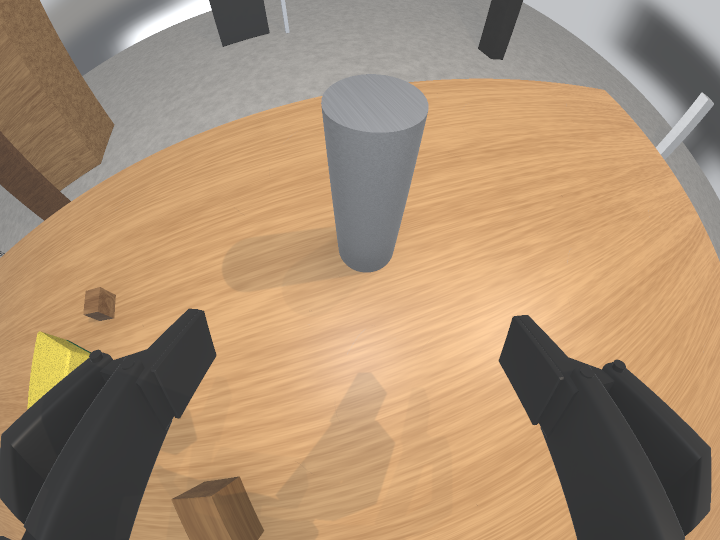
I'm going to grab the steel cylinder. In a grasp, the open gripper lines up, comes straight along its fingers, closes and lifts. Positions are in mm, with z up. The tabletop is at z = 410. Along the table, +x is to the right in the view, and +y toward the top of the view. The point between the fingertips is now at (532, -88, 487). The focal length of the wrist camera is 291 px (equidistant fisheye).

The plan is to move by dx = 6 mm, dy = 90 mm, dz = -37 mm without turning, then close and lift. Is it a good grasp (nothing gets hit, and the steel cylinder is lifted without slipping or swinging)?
Yes.

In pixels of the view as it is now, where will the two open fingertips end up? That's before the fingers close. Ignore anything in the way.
(277, 192) and (458, 196)

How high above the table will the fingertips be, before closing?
40 mm
